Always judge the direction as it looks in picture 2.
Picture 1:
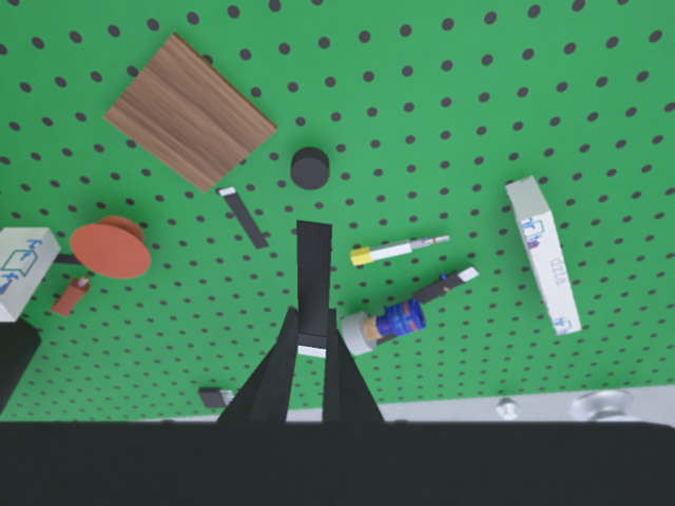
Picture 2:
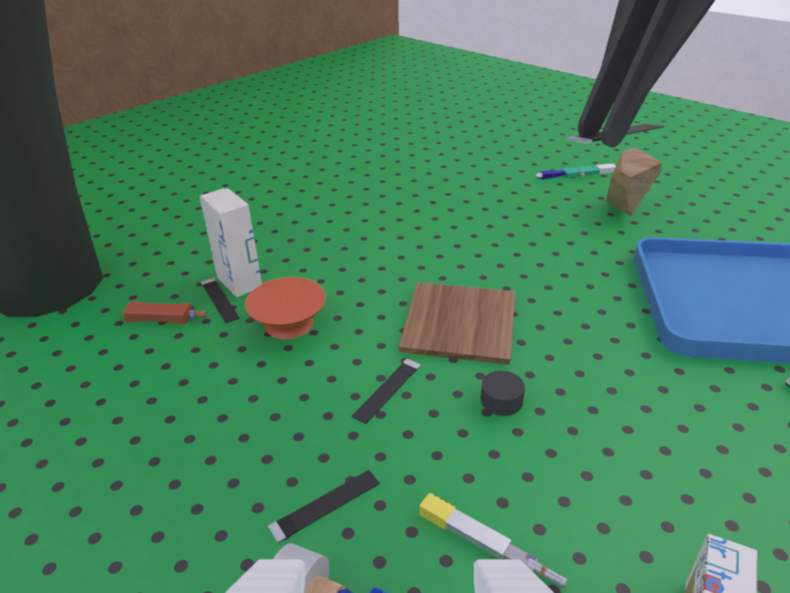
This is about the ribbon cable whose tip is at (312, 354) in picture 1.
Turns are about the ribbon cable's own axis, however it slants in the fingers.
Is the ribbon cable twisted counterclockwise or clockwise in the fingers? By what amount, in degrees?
counterclockwise, 9°
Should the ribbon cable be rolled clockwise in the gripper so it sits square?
yes
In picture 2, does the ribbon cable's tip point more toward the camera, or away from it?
toward
